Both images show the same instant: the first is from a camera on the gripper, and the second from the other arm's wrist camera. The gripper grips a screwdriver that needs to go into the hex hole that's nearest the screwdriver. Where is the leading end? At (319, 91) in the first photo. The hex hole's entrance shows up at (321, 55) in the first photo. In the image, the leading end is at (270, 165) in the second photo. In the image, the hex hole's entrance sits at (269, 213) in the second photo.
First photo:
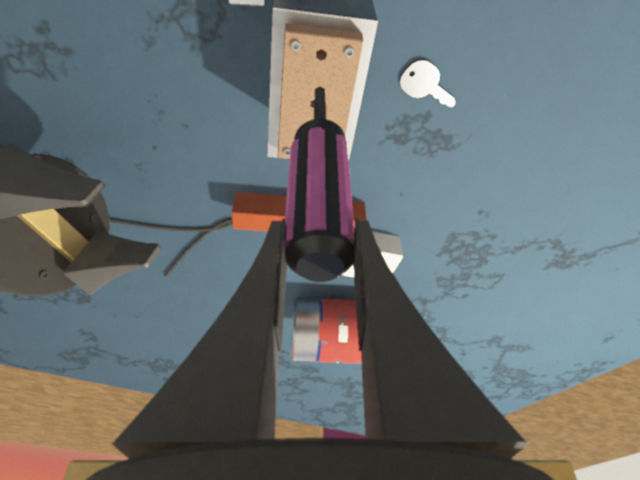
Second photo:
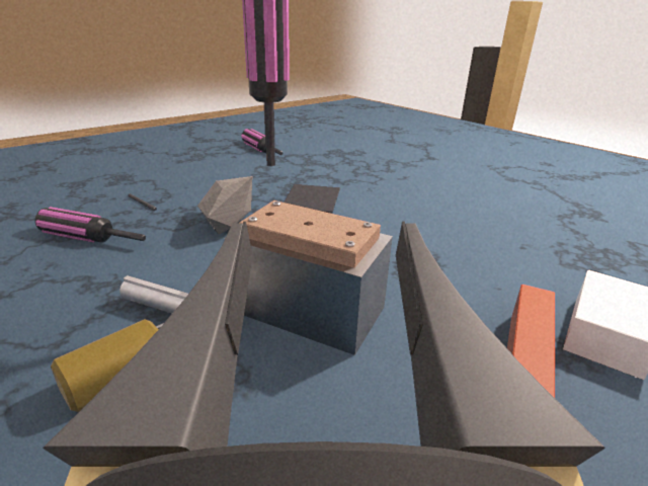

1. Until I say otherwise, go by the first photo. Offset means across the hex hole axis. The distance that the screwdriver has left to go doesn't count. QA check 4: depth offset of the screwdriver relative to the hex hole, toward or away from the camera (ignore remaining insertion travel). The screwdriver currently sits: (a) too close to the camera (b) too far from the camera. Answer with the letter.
b
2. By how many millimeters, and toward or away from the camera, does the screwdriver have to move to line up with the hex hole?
2 mm toward the camera.
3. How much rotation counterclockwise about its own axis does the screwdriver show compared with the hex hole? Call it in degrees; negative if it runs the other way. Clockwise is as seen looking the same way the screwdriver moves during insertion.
7
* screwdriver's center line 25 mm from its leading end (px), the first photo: (319, 124)
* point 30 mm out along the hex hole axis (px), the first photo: (321, 87)
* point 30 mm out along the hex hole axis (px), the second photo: (267, 161)
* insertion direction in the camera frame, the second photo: [-0.03, 0.88, 0.48]
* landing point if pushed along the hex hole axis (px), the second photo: (272, 214)
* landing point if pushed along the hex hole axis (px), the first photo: (319, 60)
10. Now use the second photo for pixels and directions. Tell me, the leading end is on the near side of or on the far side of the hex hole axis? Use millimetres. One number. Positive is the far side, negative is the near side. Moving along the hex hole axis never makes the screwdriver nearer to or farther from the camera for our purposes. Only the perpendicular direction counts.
-2
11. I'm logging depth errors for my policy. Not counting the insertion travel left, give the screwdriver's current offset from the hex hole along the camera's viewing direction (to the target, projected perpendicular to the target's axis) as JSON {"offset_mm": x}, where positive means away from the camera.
{"offset_mm": -2}
